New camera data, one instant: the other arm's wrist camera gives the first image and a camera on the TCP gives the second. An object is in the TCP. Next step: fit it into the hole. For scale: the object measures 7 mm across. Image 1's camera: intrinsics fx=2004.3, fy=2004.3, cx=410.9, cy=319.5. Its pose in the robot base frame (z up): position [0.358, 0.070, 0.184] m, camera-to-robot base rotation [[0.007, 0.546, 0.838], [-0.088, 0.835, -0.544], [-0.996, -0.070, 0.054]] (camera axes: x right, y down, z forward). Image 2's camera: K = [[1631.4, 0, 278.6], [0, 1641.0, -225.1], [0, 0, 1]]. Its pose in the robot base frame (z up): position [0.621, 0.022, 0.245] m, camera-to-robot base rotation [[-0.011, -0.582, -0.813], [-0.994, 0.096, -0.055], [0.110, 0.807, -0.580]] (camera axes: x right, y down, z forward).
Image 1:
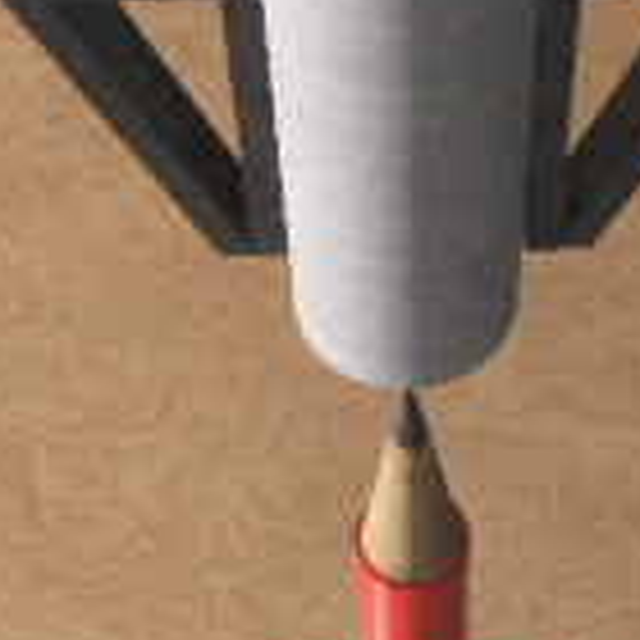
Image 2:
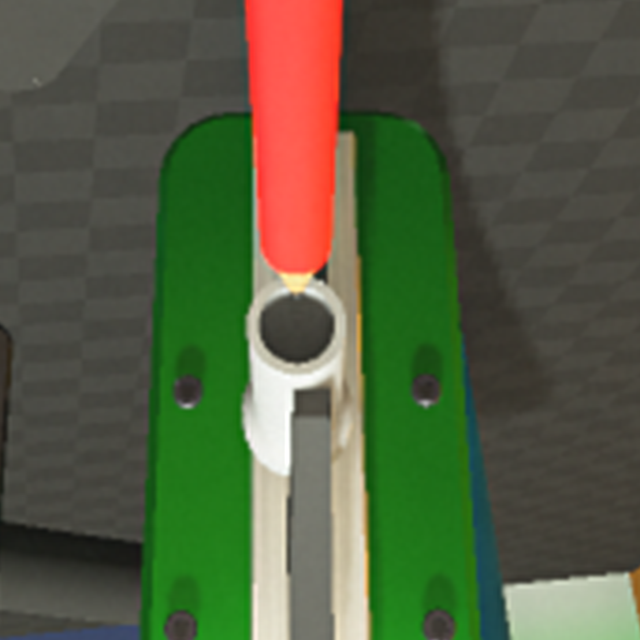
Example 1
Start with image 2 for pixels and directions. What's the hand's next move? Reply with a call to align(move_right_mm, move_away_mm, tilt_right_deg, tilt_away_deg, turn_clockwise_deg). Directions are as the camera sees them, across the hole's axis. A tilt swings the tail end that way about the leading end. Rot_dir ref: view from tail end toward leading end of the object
align(0.0, 0.0, 0, 0, 0)
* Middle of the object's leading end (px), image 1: [409, 394]
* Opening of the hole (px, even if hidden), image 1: [407, 293]
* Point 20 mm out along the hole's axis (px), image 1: [411, 488]
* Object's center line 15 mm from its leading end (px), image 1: [412, 525]
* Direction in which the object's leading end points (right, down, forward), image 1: [-0.01, -0.55, -0.84]
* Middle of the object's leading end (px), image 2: [296, 295]
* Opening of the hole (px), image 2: [296, 324]
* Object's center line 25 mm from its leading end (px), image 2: [295, 207]
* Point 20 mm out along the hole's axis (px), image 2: [296, 261]
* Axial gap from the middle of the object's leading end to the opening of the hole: 9.6 mm
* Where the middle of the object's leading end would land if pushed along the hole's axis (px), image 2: [296, 324]
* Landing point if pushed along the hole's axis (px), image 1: [407, 293]
